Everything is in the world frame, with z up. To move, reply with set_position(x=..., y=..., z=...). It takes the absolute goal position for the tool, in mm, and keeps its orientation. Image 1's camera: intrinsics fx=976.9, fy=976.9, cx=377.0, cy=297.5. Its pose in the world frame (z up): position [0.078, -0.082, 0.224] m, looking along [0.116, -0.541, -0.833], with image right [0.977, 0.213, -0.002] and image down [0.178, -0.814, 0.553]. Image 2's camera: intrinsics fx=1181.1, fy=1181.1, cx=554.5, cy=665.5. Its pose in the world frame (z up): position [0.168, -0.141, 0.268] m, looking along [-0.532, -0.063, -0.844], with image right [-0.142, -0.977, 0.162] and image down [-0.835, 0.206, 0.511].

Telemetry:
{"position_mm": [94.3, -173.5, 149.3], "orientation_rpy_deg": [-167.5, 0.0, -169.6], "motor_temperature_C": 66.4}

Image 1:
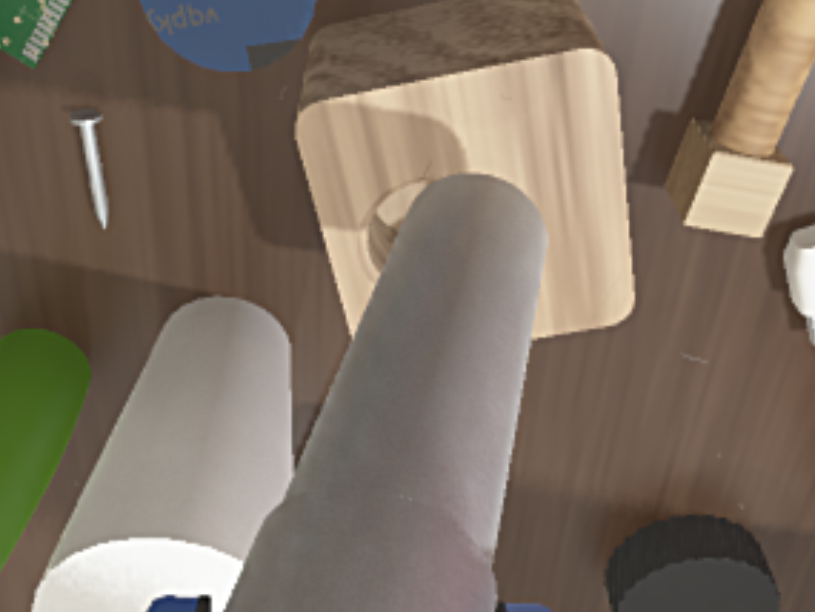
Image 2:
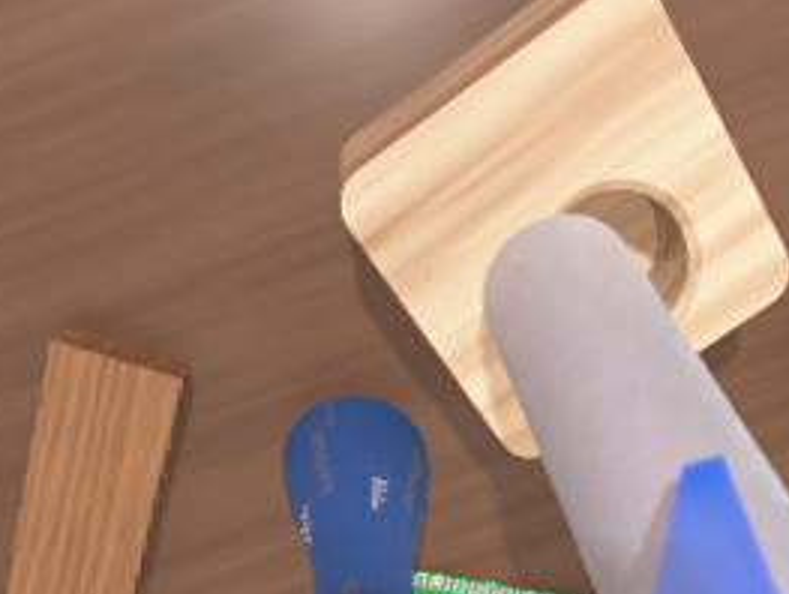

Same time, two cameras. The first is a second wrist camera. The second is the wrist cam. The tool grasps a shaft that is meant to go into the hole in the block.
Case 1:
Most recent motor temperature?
66.4 C
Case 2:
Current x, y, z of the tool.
[94.3, -173.5, 149.3]
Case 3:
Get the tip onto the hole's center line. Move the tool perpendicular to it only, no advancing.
set_position(x=90.5, y=-187.6, z=149.3)
